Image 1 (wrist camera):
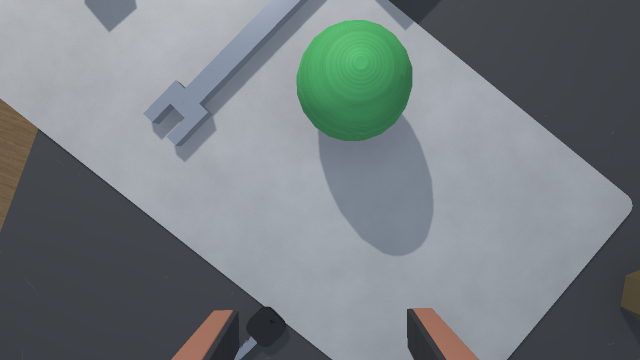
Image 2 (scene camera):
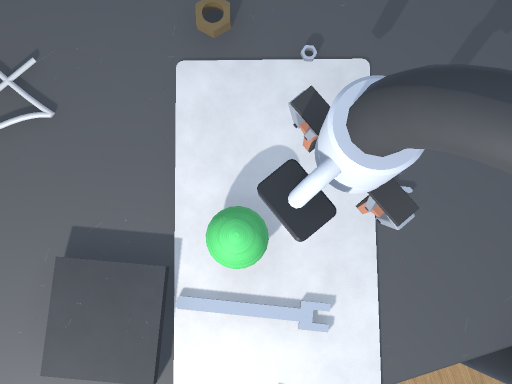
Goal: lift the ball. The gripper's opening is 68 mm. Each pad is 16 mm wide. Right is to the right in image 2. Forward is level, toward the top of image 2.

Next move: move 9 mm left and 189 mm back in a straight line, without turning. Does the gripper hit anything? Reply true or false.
false
